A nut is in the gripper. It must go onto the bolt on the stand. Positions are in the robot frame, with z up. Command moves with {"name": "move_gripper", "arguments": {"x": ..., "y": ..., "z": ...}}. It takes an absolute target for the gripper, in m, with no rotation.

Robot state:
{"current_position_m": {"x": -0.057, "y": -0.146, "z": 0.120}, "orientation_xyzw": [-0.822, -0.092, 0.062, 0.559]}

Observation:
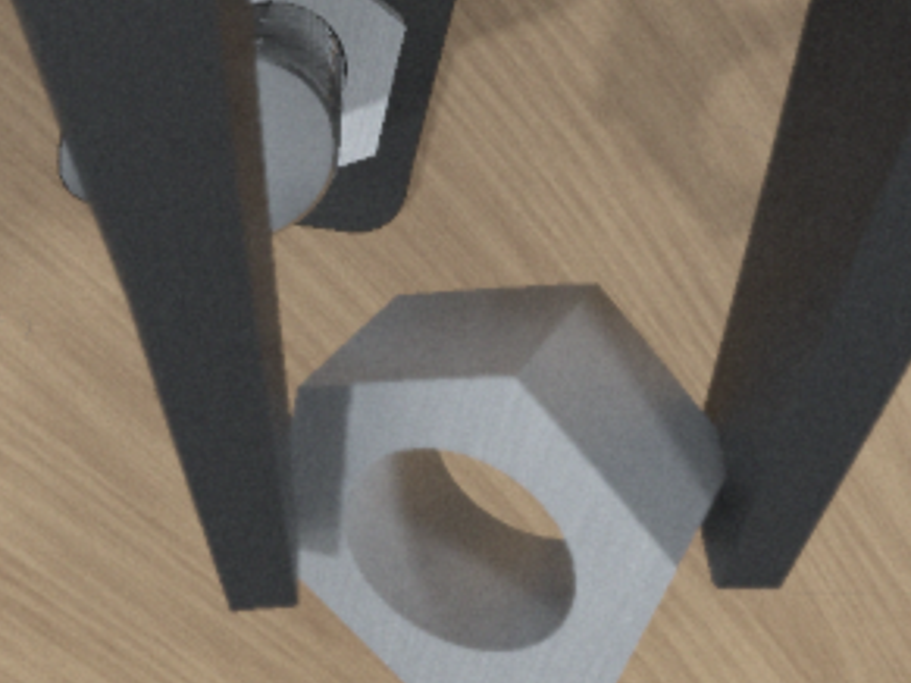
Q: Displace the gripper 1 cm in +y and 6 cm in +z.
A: {"name": "move_gripper", "arguments": {"x": -0.057, "y": -0.136, "z": 0.180}}
